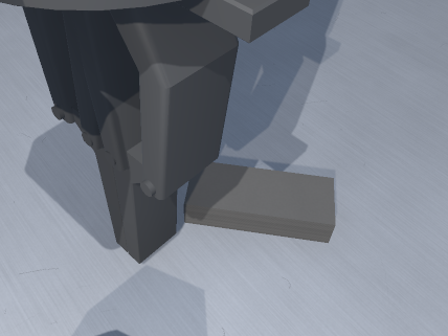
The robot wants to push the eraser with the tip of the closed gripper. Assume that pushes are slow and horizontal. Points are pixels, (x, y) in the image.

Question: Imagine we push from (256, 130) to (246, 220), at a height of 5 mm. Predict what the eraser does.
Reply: It slides, and turns counterclockwise by about 50° (seen from above).
